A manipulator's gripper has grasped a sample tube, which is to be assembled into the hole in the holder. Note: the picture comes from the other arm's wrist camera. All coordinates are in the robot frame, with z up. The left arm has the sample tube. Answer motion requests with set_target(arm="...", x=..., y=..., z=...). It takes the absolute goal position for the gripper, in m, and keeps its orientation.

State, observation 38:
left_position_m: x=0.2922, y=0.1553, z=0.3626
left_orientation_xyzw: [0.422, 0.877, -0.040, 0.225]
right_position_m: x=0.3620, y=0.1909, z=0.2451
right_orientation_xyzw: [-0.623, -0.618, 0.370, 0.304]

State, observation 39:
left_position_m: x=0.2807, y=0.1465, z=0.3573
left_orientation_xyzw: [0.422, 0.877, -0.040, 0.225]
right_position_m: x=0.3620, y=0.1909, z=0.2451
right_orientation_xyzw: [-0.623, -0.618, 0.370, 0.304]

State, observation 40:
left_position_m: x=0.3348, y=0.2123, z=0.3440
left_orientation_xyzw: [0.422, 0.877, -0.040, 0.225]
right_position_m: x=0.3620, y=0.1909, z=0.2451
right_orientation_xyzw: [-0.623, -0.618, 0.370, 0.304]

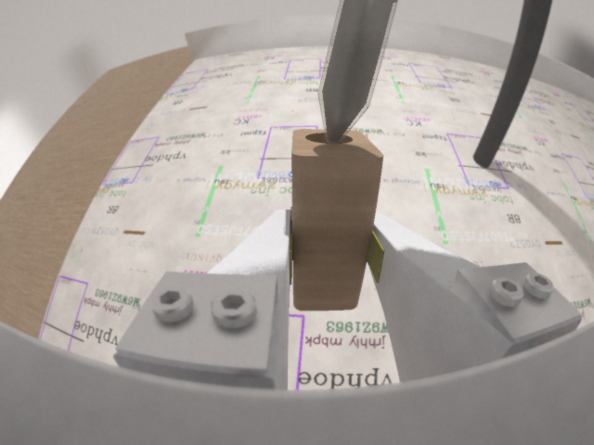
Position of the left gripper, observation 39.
x=0.2807, y=0.1465, z=0.3573
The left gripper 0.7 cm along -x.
set_target(arm="left", x=0.3278, y=0.2123, z=0.3440)
